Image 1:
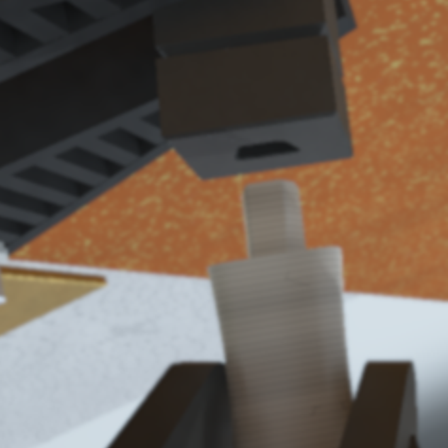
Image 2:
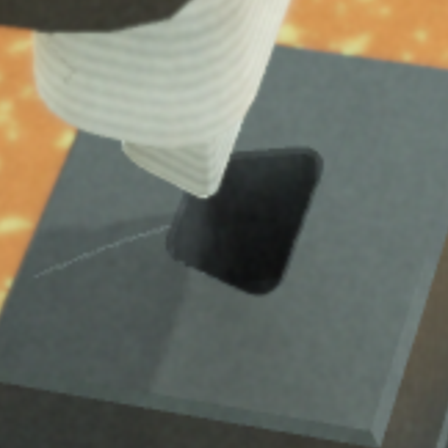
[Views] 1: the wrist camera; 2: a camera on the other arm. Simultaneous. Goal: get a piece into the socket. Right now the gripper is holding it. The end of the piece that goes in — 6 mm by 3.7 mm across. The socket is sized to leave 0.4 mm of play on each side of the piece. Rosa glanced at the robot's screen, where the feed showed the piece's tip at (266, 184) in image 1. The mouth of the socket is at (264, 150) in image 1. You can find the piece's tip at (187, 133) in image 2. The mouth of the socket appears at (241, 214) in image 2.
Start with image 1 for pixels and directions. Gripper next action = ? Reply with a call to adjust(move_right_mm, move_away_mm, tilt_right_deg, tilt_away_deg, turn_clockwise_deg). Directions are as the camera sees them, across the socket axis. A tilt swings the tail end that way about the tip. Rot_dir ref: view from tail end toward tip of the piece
adjust(0.2, 1.4, -1, -7, 1)
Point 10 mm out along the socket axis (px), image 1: (273, 241)
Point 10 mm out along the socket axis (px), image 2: (201, 28)
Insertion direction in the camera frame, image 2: [0.07, 0.57, 0.82]
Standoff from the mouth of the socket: 0.42 cm
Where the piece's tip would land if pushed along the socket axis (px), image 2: (204, 207)
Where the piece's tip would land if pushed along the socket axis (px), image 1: (262, 145)
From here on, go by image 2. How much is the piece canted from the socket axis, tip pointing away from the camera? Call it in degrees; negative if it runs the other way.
+3.3
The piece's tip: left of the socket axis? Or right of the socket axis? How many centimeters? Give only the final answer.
0.13 cm left
